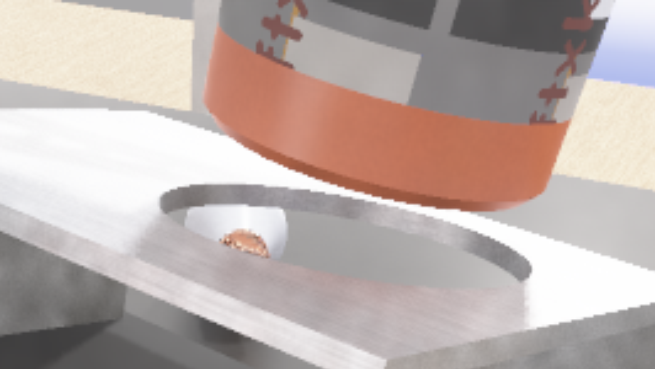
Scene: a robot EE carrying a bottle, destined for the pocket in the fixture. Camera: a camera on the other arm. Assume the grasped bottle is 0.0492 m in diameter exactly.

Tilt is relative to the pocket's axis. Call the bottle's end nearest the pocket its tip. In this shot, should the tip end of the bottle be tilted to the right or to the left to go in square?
It should be tilted to the right.

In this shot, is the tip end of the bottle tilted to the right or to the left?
It's tilted to the left.

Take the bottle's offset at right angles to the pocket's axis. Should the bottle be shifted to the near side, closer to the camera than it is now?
Yes

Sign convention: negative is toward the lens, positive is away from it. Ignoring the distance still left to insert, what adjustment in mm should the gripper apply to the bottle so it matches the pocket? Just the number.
-14

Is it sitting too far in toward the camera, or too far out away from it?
Too far out away from it

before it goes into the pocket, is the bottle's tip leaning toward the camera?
no

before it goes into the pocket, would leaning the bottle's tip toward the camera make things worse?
no

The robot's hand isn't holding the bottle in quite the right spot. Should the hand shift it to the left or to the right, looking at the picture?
It should shift it to the left.

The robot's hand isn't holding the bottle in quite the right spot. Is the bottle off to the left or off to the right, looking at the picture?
It's off to the right.
